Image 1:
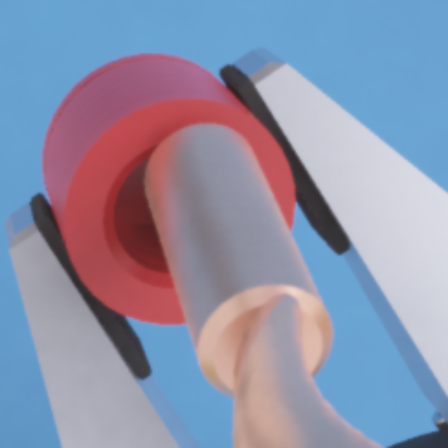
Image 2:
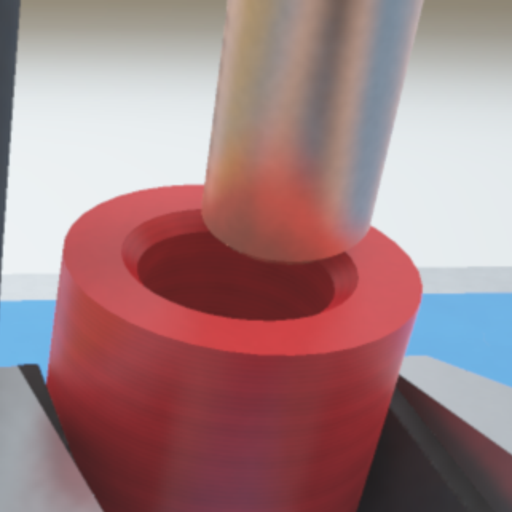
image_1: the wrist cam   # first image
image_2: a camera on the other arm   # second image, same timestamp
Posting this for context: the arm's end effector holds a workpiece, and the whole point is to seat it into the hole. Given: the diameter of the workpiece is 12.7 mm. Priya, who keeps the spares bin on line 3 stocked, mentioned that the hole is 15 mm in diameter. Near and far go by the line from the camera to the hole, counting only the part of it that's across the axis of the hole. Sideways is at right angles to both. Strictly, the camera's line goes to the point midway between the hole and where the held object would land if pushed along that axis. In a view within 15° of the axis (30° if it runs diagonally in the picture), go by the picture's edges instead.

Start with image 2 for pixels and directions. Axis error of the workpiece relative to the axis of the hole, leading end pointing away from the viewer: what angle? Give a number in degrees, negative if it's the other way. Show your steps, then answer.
If it were straight, the workpiece would be seen about 64° from end-on
It's seen about 54° from end-on
Its back end leans 64 - 54 = 10° toward the viewer, so its leading end points away from the viewer
So: 10
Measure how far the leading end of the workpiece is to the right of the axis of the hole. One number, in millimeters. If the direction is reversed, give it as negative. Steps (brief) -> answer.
Leading end at (282, 224), hole at (237, 261)
Gap along the axis ≈ 1.2 mm
Pushed straight in, it lands at (279, 238)
Its miss has a component of 36.0 px to the right
Scale that way ≈ 13.27 px/mm
Offset = 36.0 / 13.27 = 2.7 mm
So: 2.7
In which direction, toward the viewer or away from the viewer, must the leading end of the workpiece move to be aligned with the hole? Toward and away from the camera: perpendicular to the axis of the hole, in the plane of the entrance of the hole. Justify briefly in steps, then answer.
Image 2: leading end at (282, 224), hole at (237, 261)
Image 1: leading end at (198, 171), hole at (179, 215)
Let g be the gap along the axis, d the offset away from image 2's camera, and s the offset to the right in image 2
s ≈ 2.7 mm
In image 2 it looks 3.3 mm out along the axis: 0.88 g + 0.47 d - 0.01 s = 3.3
In image 1 it looks -3.0 mm out along the axis: 0.33 g - 0.88 d + 0.35 s = -3.0
Solving: g = 1.2 mm, d = 4.9 mm
So: toward
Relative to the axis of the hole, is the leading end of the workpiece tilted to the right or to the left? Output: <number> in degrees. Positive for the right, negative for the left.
2
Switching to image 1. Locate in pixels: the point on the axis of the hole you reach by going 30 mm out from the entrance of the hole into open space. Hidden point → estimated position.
(231, 300)
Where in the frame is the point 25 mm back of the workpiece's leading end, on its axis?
(238, 275)
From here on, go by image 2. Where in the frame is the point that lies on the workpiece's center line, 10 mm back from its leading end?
(302, 115)
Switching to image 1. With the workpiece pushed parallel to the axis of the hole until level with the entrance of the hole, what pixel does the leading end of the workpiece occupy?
(196, 169)
